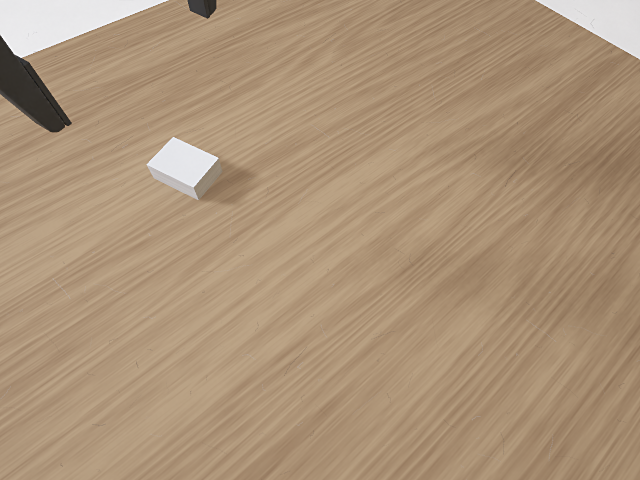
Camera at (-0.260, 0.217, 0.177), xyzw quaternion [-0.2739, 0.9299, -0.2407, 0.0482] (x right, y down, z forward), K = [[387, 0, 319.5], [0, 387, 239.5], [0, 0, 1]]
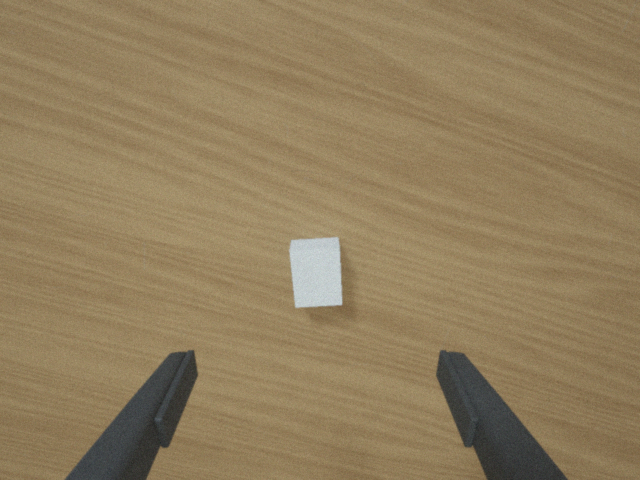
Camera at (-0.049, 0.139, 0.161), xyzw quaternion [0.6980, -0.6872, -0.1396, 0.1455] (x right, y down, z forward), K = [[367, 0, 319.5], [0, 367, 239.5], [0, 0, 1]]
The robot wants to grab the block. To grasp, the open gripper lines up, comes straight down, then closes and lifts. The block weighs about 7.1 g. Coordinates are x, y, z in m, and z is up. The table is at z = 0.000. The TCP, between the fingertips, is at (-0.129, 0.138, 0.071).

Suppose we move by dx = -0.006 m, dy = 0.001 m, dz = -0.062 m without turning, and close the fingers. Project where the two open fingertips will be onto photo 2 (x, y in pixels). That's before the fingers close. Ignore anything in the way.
(235, 280) and (393, 280)

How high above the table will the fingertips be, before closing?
0.008 m

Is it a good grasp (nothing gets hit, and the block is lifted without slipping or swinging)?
Yes

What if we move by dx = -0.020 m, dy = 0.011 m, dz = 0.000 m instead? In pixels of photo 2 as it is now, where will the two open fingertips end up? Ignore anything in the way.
(170, 409) and (395, 409)

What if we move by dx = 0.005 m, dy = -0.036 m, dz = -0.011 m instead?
(312, 327) and (534, 328)

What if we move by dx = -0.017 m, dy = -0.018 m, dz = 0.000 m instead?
(256, 404) and (483, 403)

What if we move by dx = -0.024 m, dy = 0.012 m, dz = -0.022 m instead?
(190, 372) and (381, 372)

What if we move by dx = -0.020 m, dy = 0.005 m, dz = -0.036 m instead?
(216, 338) and (394, 339)

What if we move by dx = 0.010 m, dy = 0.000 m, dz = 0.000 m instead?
(192, 335) and (442, 335)

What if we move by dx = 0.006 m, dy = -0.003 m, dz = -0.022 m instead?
(223, 306) and (430, 306)
